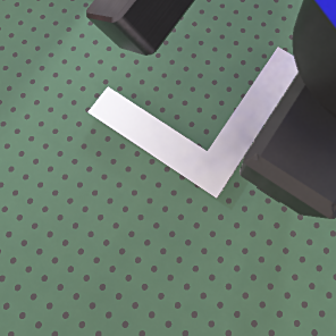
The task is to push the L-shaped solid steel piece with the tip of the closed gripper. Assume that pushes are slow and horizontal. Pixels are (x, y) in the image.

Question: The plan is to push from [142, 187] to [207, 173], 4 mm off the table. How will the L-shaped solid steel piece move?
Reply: It slides, and turns counterclockwise by about 10° (seen from above).
